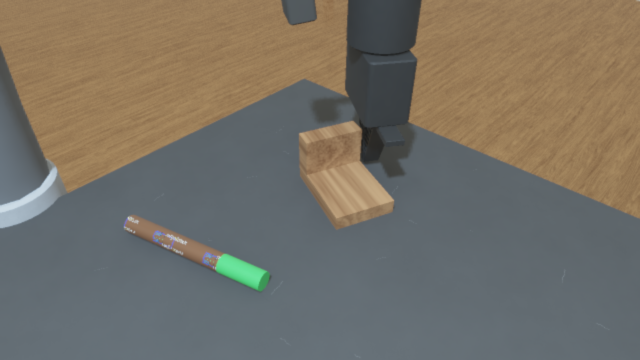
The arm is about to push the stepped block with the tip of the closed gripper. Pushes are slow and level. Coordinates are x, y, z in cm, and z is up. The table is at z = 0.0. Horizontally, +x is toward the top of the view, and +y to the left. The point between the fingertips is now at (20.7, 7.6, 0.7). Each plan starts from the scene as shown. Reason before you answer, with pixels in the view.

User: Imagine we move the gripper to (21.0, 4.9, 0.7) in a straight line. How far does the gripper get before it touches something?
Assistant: Path of the gripper's tip: (369, 158) to (394, 157)
Height above the table: 0.7 cm to 0.7 cm
Nothing is in the way.
Answer: All the way

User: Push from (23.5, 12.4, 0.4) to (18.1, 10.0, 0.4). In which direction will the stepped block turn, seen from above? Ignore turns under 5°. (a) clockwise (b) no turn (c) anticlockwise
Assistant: Center of mass: (339, 172)
Path: (324, 146) to (348, 175)
Looking along the push, its line passes 1.4 cm left of the center of mass.
Pushing on the left turns it clockwise.
Answer: a
